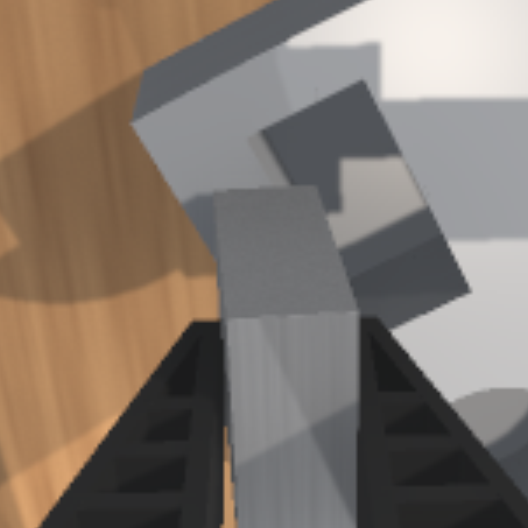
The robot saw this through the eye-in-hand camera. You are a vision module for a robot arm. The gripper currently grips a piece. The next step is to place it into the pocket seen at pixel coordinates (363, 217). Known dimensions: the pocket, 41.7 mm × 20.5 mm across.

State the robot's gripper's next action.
Tilt the piece's tail end 3° left, pivoting on its leading end. Twist it 26° counterclockwise, as seen from its tail end. Shift the piece 17.3 mm right and 9.9 mm towards the camera. Then guide it straight in.
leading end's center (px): [267, 295]
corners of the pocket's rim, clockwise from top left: [245, 138], [363, 78], [472, 291], [363, 343]
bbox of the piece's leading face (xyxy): [212, 184, 318, 398]
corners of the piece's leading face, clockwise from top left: [212, 190], [315, 184], [318, 391], [223, 398]
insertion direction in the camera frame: [-0.04, -0.52, 0.85]
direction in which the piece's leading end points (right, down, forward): [-0.09, -0.50, 0.86]
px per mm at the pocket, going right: 6.2
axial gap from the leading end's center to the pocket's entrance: 2.4 mm
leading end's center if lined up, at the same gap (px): [365, 222]
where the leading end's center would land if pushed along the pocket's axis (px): [267, 288]
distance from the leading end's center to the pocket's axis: 20.0 mm
